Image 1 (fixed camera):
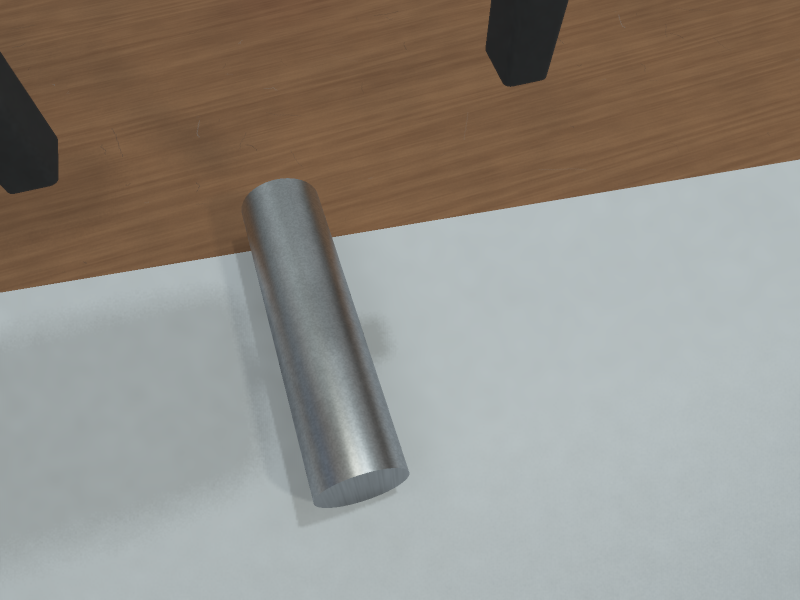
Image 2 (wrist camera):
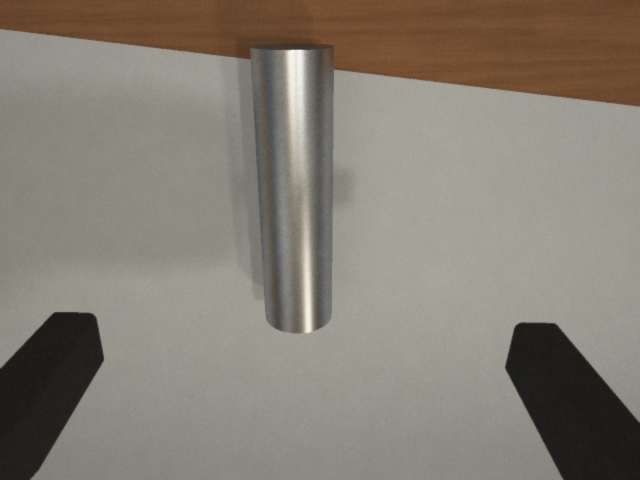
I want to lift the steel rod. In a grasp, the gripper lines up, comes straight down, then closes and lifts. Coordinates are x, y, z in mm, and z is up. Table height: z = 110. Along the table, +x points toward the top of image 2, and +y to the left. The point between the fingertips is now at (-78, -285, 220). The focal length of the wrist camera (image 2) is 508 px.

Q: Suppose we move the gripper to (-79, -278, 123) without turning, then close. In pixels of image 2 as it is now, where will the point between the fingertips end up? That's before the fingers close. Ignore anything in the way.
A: (292, 194)

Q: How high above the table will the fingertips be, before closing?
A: 13 mm

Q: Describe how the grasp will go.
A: It's held firmly, and lifts cleanly.

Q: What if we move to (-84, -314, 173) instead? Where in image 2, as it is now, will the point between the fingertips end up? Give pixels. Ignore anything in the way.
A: (402, 265)

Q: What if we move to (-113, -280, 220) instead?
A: (287, 453)
